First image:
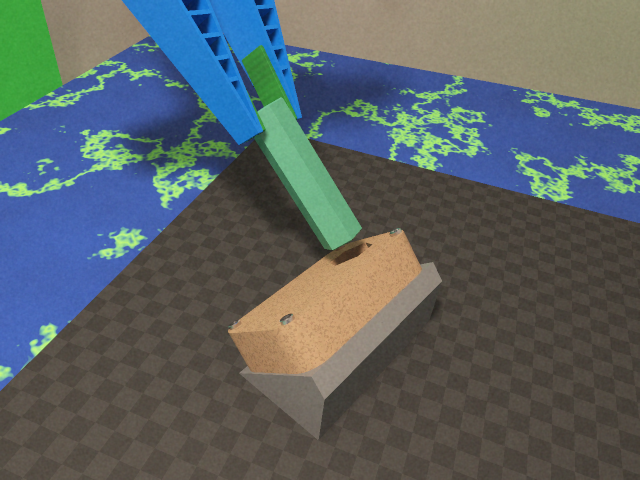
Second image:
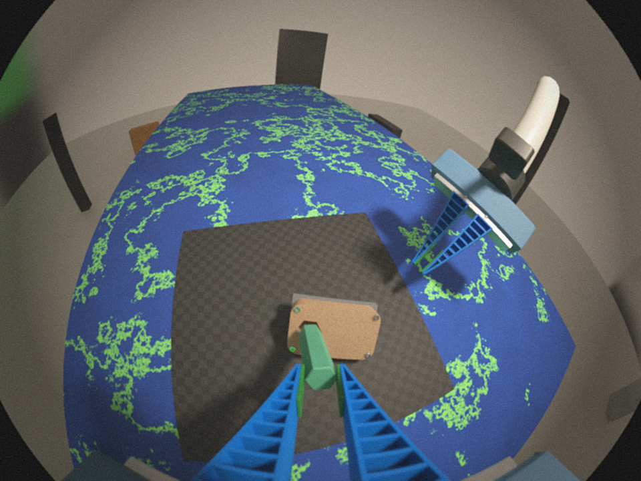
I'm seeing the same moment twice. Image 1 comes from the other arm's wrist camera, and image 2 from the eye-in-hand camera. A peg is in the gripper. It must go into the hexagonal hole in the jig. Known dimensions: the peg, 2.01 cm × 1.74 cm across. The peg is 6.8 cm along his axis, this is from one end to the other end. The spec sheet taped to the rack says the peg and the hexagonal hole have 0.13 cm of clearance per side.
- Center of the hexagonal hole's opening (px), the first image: (350, 253)
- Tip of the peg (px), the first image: (343, 239)
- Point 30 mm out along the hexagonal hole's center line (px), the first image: (321, 196)
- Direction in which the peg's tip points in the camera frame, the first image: [0.52, 0.82, 0.23]
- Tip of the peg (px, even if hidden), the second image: (310, 333)
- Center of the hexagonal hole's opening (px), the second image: (308, 331)
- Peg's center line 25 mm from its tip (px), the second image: (313, 346)
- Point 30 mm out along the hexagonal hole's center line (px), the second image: (308, 346)
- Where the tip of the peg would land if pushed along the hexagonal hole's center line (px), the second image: (310, 330)
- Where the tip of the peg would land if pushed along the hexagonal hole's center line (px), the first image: (351, 254)

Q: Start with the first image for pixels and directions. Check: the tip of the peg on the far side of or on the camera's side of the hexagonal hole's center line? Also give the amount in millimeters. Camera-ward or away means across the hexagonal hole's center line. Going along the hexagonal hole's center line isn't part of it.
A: 1.5 mm to the camera's side

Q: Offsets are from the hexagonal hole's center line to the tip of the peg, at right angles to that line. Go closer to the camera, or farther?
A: Farther.

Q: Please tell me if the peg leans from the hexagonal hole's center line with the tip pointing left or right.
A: Right

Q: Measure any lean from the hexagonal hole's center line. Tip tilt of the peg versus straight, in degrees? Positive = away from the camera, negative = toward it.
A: +4°

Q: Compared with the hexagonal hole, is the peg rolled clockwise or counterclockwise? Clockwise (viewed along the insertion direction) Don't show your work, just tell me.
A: Counterclockwise
